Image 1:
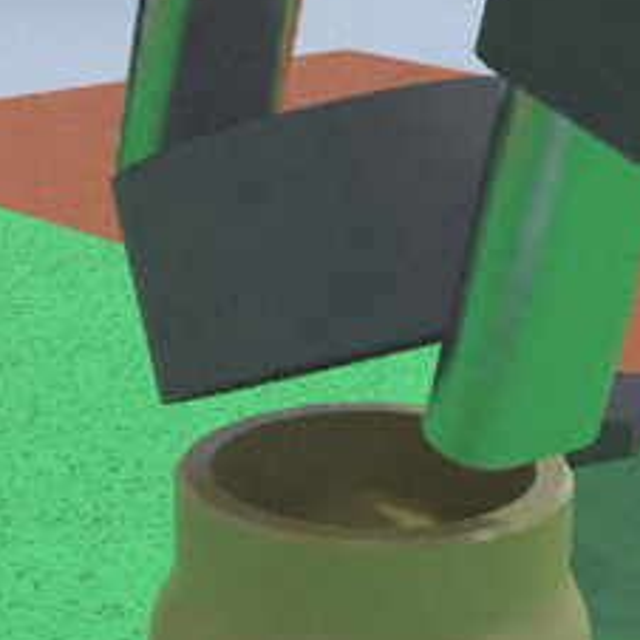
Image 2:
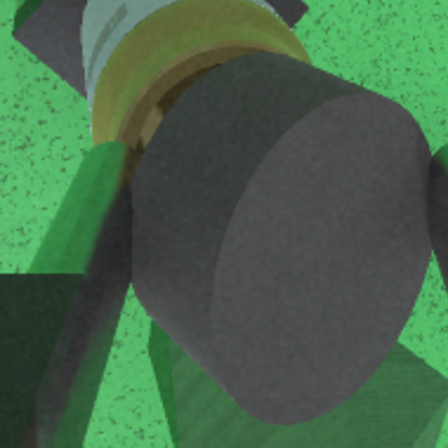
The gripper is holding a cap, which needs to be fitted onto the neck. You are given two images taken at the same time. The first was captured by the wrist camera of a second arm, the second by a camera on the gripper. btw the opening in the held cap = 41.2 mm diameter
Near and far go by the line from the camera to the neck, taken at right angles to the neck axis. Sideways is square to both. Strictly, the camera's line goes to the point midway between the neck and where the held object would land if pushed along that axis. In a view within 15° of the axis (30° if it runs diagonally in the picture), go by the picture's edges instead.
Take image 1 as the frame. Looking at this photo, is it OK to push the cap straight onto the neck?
No. Swing the cap's tail end 15° right and 19° closer to the camera, pivoting on its leading end. Then guide it straight on.
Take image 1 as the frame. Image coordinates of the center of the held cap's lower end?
(376, 353)
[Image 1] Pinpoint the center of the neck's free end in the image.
(373, 465)
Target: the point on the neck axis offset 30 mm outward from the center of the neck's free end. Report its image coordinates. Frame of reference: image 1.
(380, 177)
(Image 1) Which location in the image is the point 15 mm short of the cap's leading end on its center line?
(341, 209)
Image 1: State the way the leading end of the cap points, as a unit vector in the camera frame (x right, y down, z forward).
[0.23, 0.97, -0.07]
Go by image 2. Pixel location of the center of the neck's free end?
(228, 155)
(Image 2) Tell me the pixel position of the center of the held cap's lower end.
(242, 188)
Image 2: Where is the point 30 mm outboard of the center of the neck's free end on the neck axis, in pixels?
(271, 252)
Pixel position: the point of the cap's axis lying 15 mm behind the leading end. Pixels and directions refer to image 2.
(302, 228)
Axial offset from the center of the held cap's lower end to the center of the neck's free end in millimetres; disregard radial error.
11.9 mm
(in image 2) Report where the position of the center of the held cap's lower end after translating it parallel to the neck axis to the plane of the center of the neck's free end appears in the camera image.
(227, 155)
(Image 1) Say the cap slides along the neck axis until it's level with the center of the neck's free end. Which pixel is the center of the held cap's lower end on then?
(374, 465)
